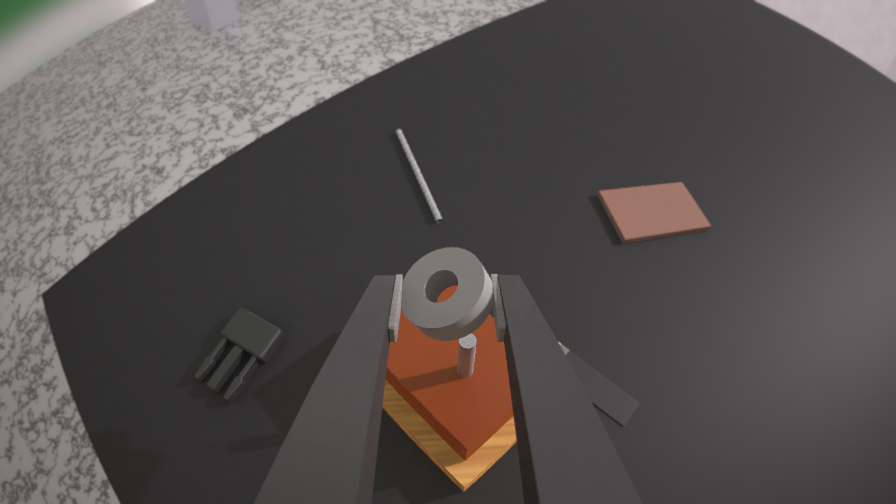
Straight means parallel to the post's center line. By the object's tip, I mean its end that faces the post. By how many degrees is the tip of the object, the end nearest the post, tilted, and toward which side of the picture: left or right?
22° to the right
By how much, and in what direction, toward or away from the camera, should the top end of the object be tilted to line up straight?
4° away from the camera
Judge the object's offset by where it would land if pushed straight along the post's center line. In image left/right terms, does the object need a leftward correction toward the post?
No
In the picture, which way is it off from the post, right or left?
left
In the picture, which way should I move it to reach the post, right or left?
right
